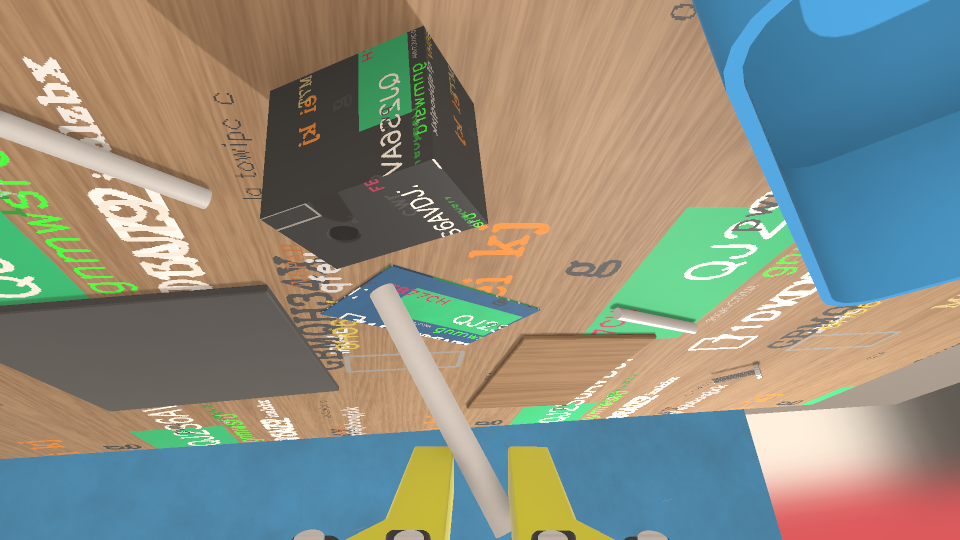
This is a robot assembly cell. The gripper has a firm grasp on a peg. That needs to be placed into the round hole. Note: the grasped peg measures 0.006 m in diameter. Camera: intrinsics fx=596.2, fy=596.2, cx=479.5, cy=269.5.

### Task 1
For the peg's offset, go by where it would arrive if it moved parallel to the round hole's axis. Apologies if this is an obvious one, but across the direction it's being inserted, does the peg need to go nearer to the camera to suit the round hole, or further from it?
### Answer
nearer
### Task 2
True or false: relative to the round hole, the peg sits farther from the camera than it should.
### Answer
True
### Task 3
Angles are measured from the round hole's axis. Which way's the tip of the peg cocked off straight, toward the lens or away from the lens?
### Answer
Toward
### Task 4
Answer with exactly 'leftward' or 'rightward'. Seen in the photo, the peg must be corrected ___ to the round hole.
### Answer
leftward
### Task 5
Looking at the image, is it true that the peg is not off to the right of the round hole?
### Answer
No
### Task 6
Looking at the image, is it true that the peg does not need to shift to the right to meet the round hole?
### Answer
Yes
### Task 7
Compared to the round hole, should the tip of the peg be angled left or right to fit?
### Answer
Right.
